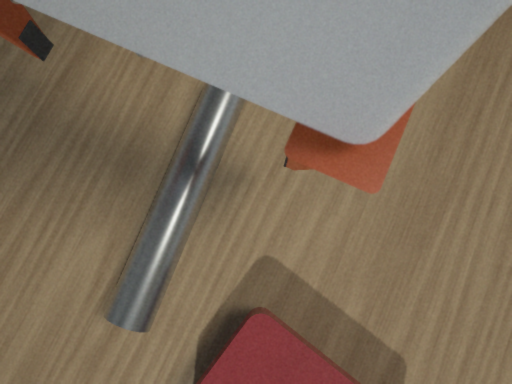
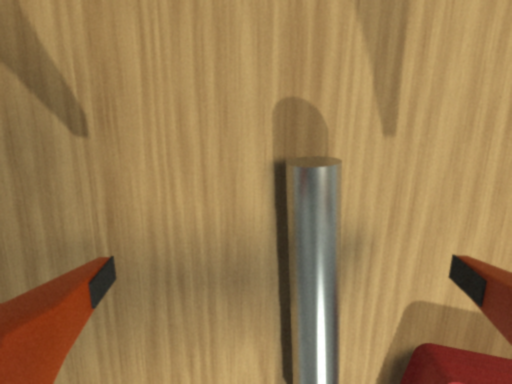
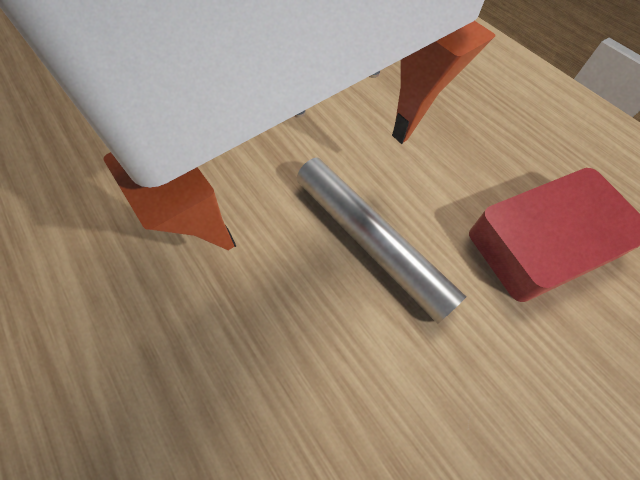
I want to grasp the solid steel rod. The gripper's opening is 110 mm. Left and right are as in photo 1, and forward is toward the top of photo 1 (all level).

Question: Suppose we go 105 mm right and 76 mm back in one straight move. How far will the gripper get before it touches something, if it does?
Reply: All the way
